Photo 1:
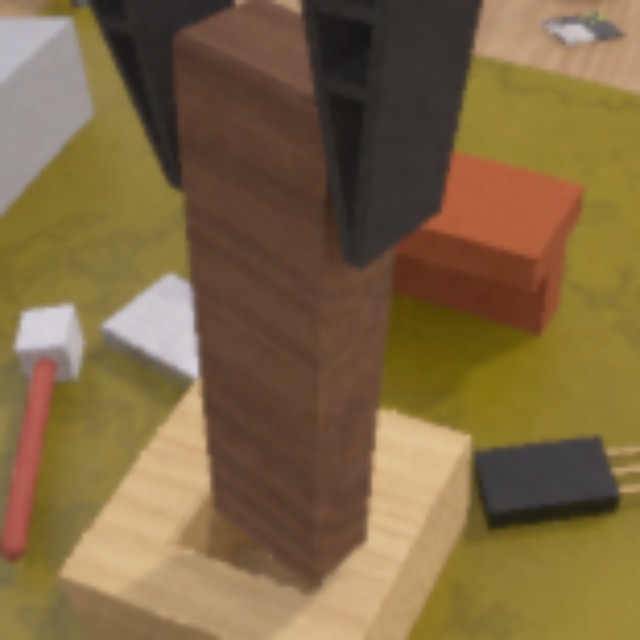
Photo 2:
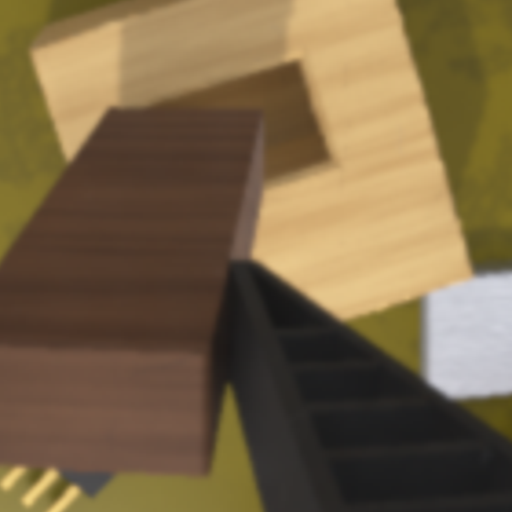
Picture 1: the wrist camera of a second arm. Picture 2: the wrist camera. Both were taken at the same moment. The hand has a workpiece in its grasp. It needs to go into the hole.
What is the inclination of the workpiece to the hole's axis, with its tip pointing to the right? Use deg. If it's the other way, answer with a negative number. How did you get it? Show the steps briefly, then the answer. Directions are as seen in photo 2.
Tip at (186, 148)
50 mm back along its center line: (140, 260)
If it were straight, that would be at (186, 247)
The difference has a component of 46.2 px to the left
At about 8.92 px/mm, that's 46.2 / 8.92 = 5.2 mm
Its rear end leans asin(5.2 / 50) = 6° that way, so its tip points to the right
=> +6

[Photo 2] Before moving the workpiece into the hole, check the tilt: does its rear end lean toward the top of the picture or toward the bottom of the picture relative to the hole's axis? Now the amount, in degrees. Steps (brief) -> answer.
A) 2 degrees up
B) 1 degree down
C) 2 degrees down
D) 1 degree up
Tip at (186, 148)
50 mm back along its center line: (140, 260)
If it were straight, that would be at (186, 247)
The difference has a component of 14.3 px toward the bottom of the picture
At about 8.5 px/mm, that's 14.3 / 8.5 = 1.7 mm
Its rear end leans asin(1.7 / 50) = 2° that way, so its tip points toward the top of the picture
=> C

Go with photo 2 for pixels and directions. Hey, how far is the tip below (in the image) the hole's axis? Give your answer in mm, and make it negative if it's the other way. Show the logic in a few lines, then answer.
Tip at (186, 148), hole at (232, 137)
Gap along the axis ≈ 5.9 mm
Pushed straight in, it lands at (186, 139)
Its miss has a component of 2.7 px toward the bottom of the picture
Scale that way ≈ 6.49 px/mm
Offset = 2.7 / 6.49 = 0.4 mm
=> +0.4

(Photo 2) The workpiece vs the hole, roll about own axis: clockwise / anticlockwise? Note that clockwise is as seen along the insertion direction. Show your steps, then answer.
Across its tip, its midline runs from (113, 147) to (260, 149)
Matched to the hole, that would run from (117, 168) to (256, 128)
So it's rolled about 17° clockwise
=> clockwise

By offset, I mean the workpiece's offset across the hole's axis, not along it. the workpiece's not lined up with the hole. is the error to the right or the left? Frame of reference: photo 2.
to the left

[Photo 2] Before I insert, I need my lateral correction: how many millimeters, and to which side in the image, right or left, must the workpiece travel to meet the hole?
6.9 mm, right
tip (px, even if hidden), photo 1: (289, 527)
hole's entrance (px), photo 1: (263, 528)
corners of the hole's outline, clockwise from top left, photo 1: (219, 472), (354, 515), (311, 590), (172, 541)
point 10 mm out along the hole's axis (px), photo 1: (255, 492)
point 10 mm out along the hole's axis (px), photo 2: (234, 152)
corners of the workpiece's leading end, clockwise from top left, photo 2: (112, 109), (260, 111), (260, 187), (114, 184)
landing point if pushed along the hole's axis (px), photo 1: (293, 547)
